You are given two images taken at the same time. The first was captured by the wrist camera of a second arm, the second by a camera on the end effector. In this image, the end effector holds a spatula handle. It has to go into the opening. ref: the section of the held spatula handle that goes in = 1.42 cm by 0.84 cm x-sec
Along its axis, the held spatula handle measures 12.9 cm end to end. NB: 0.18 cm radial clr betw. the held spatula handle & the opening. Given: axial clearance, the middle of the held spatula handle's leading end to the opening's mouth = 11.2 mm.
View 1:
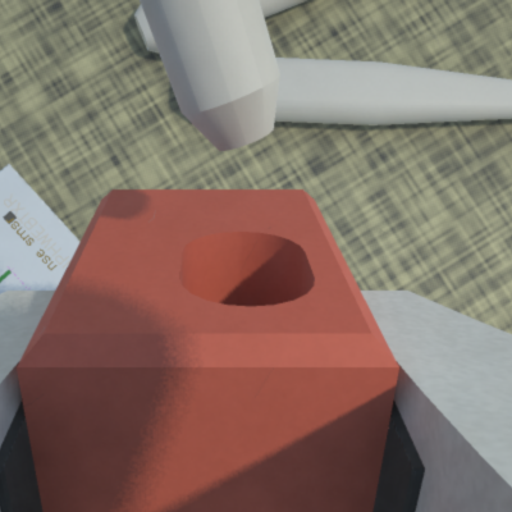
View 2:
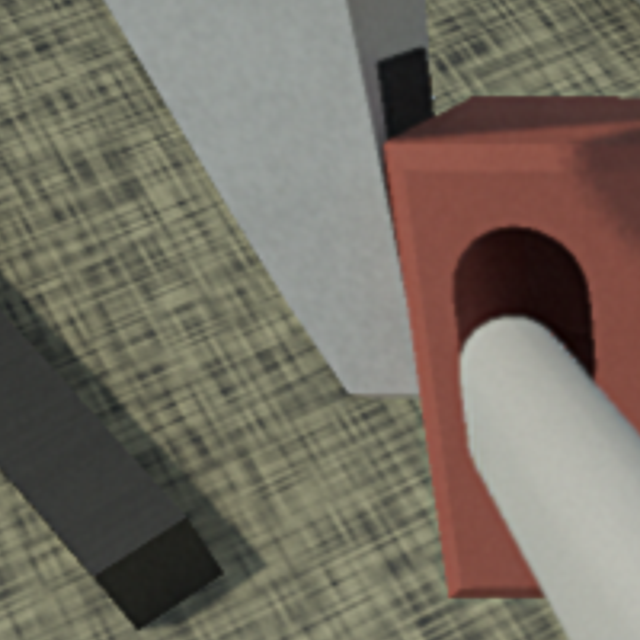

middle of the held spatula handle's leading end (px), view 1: (244, 134)
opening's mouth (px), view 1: (245, 264)
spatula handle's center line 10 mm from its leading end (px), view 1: (204, 13)
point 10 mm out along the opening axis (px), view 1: (248, 154)
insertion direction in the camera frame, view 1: [0.00, 0.86, 0.50]
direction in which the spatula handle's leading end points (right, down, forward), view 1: [0.35, 0.81, 0.47]
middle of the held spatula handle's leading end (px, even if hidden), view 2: (508, 392)
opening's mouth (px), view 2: (525, 329)
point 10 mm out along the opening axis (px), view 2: (504, 359)
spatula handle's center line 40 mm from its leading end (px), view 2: (625, 563)
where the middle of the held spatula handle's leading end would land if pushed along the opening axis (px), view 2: (531, 357)
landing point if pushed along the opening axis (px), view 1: (240, 254)
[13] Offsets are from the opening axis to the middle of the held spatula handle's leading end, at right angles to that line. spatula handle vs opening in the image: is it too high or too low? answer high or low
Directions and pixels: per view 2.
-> low
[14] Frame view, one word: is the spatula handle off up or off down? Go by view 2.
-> down
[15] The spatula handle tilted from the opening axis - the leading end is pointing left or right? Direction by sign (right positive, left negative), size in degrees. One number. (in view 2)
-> -20
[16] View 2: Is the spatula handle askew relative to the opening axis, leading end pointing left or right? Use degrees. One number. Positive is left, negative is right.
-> 20
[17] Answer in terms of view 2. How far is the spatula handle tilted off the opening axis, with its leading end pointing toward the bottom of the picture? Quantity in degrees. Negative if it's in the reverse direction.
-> -1
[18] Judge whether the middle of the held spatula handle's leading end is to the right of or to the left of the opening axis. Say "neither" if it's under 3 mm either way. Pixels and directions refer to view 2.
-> neither
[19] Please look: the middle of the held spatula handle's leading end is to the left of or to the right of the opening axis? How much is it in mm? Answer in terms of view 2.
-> right, 0.3 mm
